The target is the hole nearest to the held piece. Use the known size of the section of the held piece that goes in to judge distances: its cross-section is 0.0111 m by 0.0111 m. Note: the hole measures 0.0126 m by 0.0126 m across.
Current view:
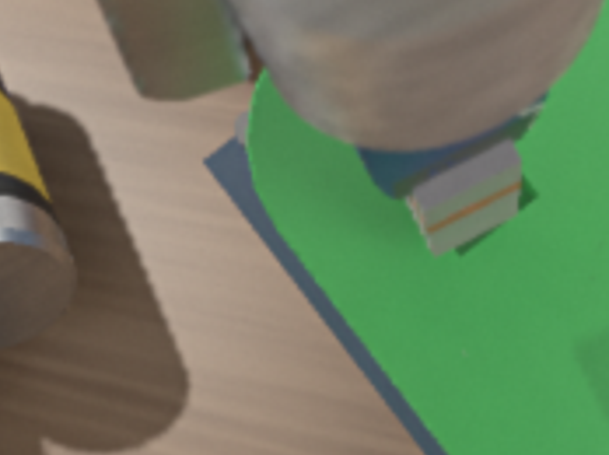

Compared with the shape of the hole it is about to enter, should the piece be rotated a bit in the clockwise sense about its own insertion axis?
No
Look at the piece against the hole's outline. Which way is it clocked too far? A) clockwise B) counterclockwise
A
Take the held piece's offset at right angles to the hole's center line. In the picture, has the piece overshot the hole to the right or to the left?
It has overshot to the left.
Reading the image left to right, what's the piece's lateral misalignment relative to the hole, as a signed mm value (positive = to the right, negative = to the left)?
-1.6 mm
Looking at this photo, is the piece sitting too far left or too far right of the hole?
It's sitting too far left.
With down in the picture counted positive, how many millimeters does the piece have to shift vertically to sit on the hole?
-3.1 mm
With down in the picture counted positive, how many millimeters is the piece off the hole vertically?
3.1 mm
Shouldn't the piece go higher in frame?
Yes
